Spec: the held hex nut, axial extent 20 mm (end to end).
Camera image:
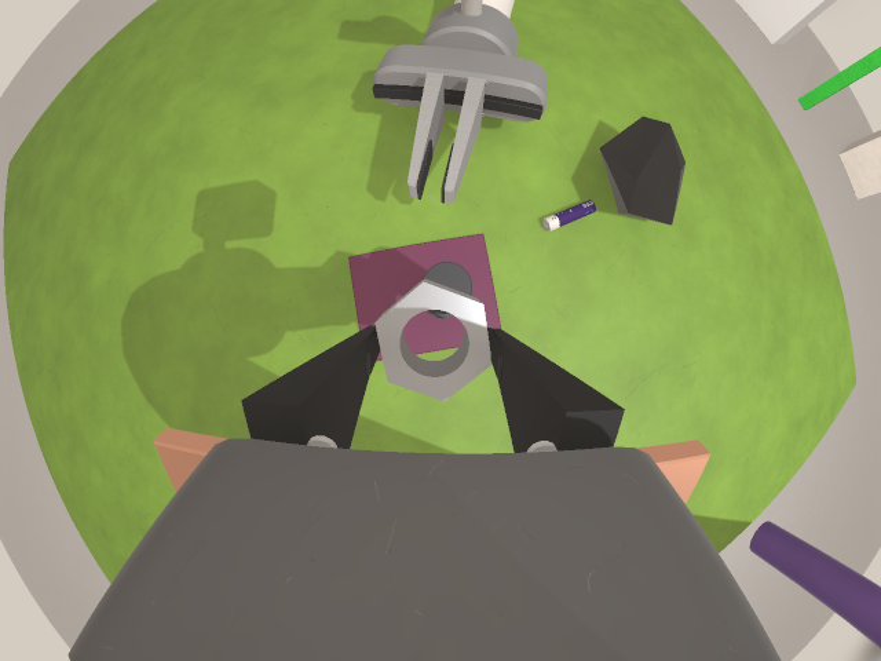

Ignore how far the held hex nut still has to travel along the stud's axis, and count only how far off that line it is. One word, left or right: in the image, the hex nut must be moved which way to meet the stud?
right

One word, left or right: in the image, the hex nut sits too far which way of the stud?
left

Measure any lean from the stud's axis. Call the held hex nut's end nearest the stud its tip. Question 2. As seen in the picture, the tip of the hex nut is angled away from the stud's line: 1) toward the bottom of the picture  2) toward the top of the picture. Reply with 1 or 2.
2

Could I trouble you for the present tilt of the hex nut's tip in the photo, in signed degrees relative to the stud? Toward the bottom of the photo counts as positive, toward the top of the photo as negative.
-12°

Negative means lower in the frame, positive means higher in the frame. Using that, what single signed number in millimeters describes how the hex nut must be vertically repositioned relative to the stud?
+20.9 mm

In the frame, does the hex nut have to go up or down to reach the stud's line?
It has to go up in the frame.

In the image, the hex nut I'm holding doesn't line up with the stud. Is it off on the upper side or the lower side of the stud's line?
lower
